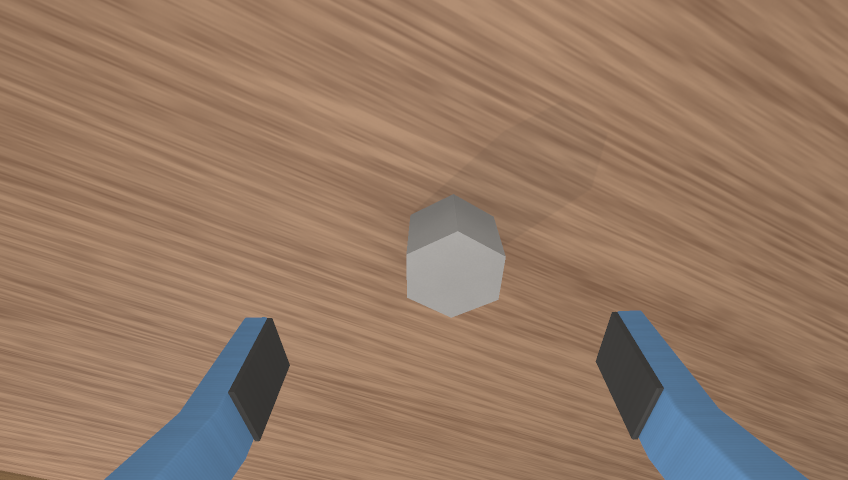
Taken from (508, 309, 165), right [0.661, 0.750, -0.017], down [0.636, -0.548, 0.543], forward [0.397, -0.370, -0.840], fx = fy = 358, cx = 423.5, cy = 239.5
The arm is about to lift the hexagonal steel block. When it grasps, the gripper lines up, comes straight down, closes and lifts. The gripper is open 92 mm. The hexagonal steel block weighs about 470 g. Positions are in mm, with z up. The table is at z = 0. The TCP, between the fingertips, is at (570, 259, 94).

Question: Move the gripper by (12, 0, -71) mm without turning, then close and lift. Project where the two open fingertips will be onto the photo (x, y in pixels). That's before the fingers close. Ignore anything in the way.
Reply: (356, 238) and (553, 233)

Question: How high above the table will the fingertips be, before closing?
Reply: 23 mm

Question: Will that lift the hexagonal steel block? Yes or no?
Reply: Yes

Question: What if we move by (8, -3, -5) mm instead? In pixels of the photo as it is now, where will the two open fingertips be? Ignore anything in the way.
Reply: (303, 348) and (600, 344)

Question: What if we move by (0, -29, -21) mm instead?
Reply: (255, 331) and (504, 327)

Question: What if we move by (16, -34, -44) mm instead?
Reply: (299, 317) and (506, 313)

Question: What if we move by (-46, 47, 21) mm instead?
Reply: (160, 142) and (836, 117)

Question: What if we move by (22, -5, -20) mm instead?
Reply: (343, 337) and (596, 333)

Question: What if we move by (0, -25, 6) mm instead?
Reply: (225, 393) and (532, 390)
